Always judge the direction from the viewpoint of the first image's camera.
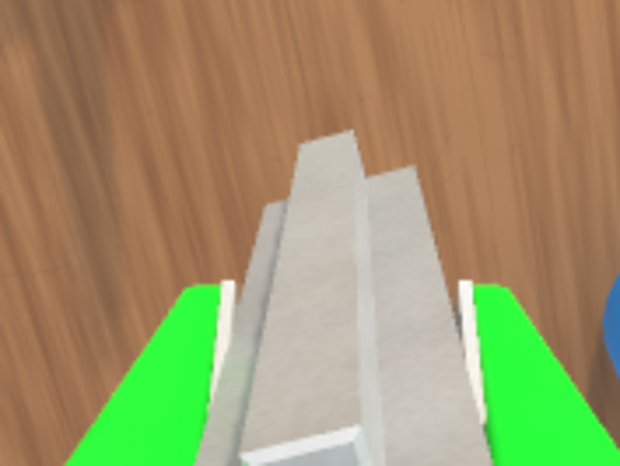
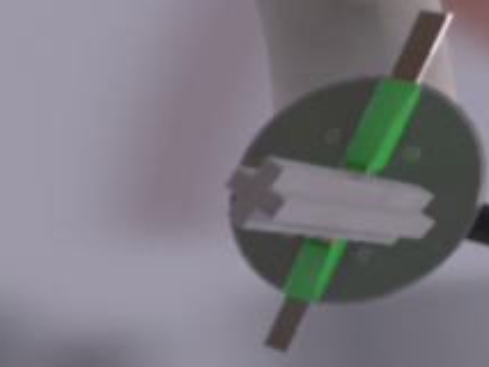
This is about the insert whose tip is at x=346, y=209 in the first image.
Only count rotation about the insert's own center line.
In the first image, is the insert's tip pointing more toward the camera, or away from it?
away
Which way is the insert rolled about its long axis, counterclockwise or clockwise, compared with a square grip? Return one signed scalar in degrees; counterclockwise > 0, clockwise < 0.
15
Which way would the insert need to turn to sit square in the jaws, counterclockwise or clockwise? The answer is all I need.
clockwise
